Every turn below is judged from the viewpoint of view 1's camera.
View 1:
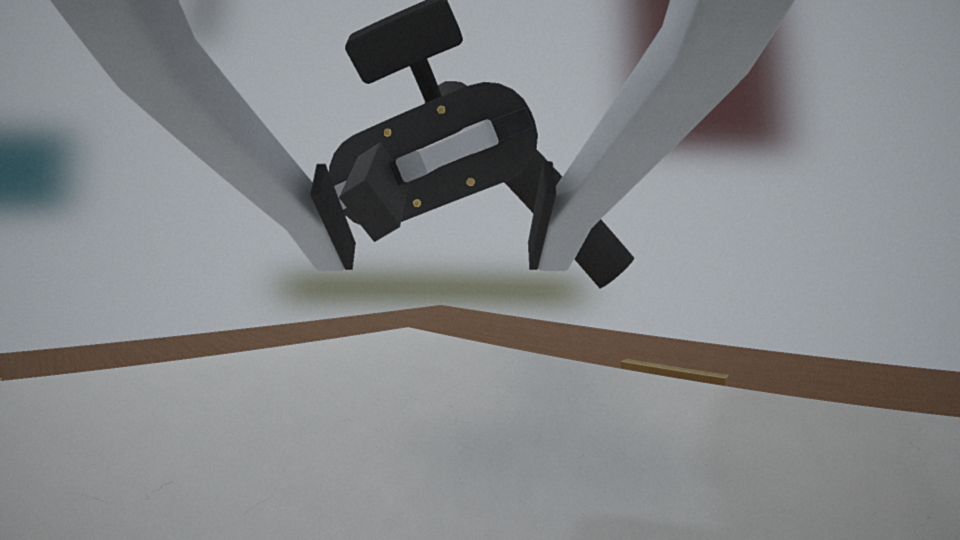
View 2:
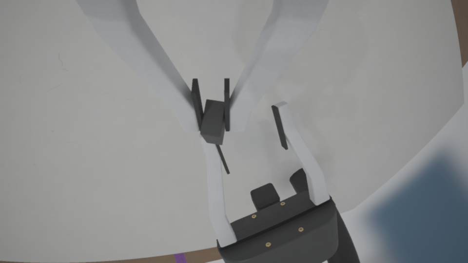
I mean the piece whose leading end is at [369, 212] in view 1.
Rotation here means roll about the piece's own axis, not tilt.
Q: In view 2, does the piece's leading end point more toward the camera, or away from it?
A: Away

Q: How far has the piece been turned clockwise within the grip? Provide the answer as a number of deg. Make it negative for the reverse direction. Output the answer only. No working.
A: -9
